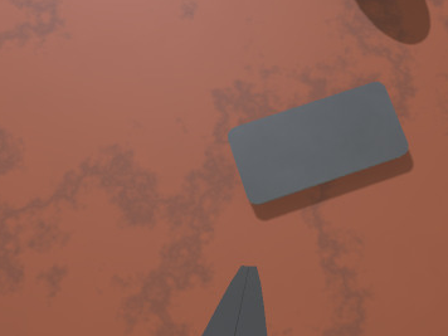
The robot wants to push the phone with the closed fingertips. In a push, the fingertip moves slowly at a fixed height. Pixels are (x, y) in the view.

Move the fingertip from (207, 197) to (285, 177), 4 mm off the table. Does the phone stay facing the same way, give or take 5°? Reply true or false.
false

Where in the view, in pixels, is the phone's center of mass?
(317, 142)

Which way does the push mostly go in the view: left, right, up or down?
right
